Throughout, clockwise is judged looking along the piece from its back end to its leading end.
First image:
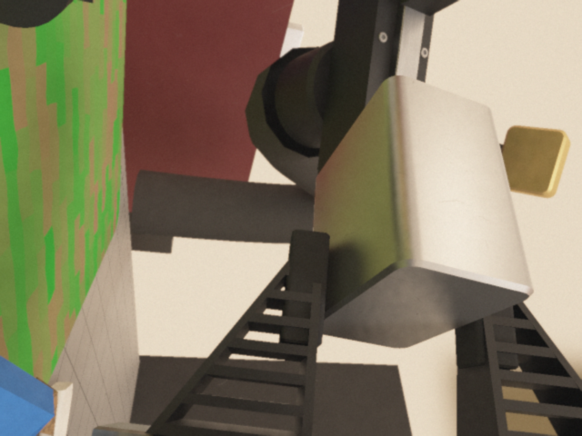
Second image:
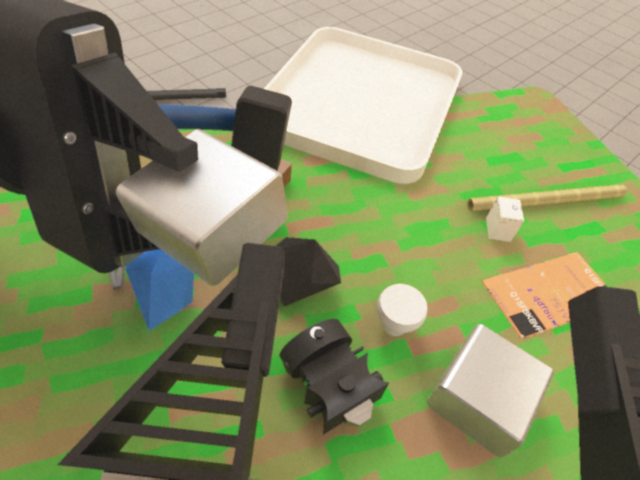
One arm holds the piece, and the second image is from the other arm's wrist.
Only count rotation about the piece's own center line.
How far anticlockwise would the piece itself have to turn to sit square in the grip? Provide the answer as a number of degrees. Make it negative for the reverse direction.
+15.1
